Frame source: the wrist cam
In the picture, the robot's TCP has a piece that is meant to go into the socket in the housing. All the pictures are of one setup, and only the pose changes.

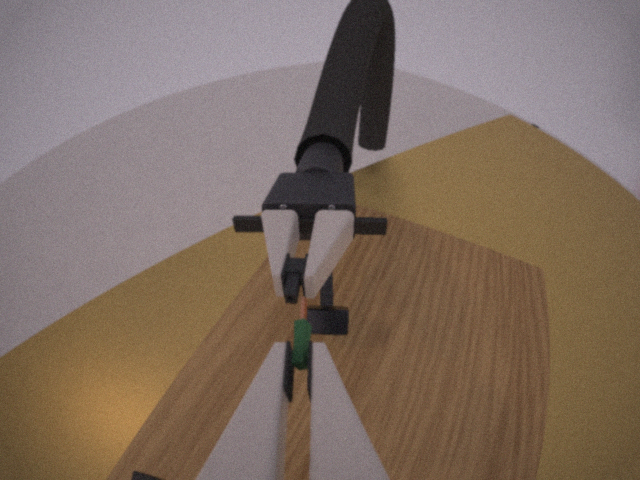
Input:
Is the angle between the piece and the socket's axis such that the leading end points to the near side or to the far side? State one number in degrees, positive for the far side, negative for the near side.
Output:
-2.4

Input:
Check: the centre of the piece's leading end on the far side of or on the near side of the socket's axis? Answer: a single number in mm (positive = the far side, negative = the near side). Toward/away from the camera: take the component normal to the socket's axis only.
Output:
-8.3

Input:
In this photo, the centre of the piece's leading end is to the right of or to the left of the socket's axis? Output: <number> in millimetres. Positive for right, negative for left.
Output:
6.7

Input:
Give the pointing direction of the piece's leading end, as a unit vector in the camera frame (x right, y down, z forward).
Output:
[0.01, -0.62, 0.78]

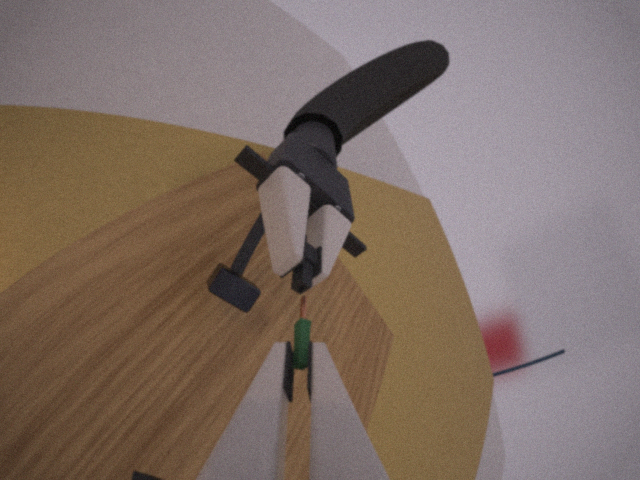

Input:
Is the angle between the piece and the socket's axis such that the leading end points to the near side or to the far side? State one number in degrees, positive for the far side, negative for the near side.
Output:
-1.9

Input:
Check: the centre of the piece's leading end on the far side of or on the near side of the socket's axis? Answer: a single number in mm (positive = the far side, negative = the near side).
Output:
4.9

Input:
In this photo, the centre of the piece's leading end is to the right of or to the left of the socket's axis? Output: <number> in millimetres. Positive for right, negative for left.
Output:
1.3

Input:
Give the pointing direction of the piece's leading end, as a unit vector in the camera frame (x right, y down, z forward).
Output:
[0.00, -0.65, 0.76]

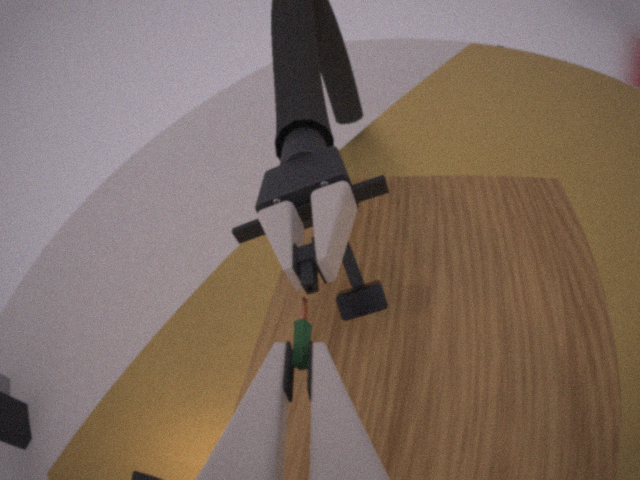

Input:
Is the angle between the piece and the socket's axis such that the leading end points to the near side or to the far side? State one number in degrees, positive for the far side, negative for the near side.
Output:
-1.4

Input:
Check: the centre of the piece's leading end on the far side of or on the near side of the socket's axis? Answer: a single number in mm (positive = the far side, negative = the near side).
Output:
4.3

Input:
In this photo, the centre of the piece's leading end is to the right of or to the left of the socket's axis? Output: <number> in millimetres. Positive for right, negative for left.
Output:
-2.8

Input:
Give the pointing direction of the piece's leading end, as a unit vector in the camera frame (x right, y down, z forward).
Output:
[0.01, -0.62, 0.78]

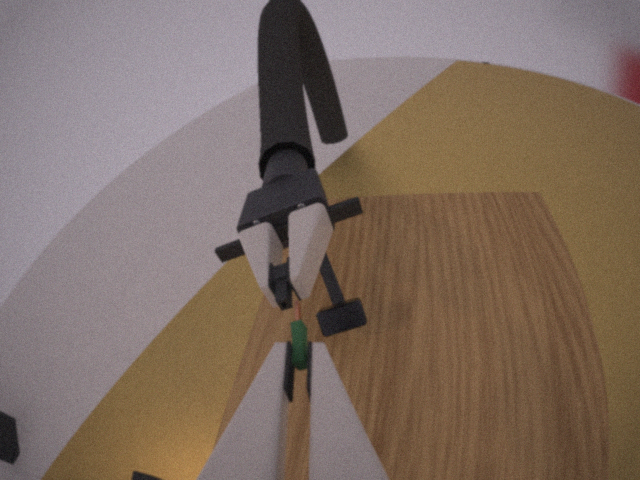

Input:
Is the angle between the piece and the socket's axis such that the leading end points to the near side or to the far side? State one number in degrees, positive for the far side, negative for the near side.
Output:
0.0

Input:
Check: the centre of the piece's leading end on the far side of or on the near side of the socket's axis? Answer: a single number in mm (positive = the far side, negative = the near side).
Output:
-5.2

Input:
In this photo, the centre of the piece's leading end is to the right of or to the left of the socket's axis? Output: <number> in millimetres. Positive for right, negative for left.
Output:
6.6

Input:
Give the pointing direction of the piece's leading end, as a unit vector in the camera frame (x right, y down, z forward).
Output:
[-0.10, -0.54, 0.83]

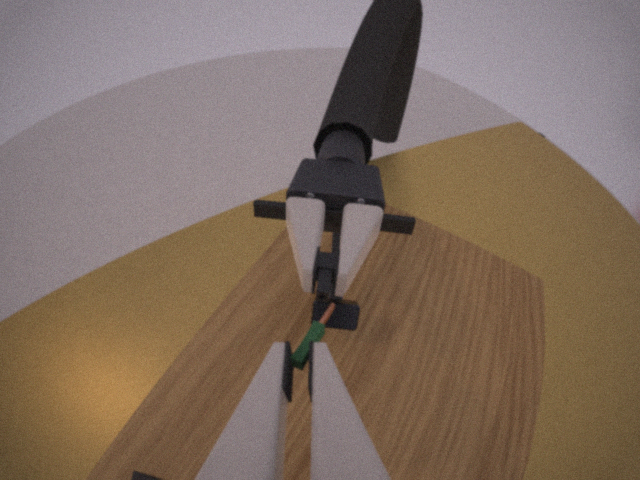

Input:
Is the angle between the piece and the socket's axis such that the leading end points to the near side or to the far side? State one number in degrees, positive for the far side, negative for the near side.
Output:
1.0

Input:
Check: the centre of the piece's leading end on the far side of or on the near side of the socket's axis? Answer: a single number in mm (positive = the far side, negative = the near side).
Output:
0.1

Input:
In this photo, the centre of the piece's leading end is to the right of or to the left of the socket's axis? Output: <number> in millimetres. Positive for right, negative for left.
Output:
5.4

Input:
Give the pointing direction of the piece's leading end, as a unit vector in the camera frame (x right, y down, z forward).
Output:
[0.43, -0.52, 0.74]
